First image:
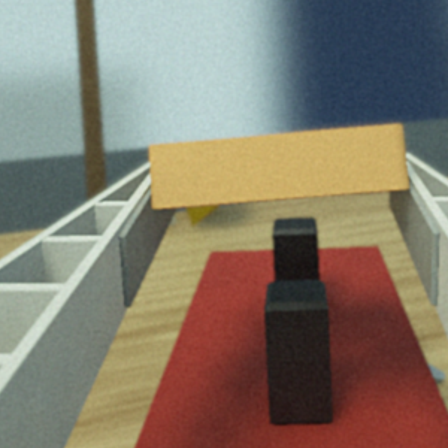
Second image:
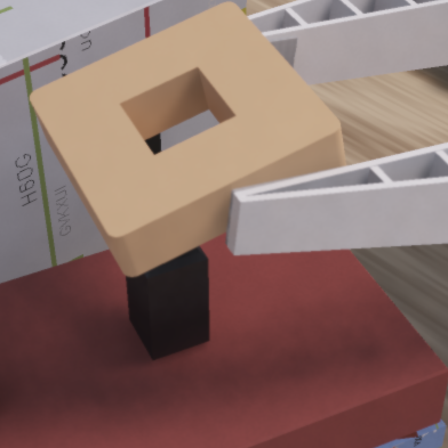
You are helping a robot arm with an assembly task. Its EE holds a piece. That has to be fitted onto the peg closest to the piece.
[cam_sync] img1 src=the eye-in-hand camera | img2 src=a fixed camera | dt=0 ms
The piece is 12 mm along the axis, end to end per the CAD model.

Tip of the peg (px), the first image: [295, 290]
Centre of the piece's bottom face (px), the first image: [283, 194]
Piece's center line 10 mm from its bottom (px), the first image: [279, 149]
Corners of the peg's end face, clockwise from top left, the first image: [271, 281], [319, 279], [322, 301], [270, 302]
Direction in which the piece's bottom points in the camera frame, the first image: [0.08, 0.98, -0.15]
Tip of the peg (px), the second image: [164, 243]
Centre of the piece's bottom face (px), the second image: [189, 152]
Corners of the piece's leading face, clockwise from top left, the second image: [43, 134], [240, 41], [351, 171], [128, 281]
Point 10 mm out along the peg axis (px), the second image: [162, 209]
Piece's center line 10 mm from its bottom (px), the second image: [178, 117]
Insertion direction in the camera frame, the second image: [0.03, 0.75, 0.66]
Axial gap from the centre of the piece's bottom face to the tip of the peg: 24.6 mm
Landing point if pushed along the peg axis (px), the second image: [191, 240]
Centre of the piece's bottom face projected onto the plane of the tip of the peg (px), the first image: [288, 301]
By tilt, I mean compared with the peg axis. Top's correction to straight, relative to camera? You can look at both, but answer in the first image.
12° toward the camera.
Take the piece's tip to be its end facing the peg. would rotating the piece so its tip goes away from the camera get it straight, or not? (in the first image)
yes
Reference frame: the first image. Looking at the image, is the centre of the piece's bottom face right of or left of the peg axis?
Left
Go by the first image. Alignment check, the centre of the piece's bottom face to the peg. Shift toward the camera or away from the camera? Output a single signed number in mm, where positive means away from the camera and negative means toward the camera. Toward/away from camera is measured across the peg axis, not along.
5.7
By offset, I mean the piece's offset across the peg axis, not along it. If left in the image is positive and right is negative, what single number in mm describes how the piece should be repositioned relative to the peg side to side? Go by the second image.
+5.9 mm
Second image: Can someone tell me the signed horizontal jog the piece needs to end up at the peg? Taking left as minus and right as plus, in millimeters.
-5.9 mm
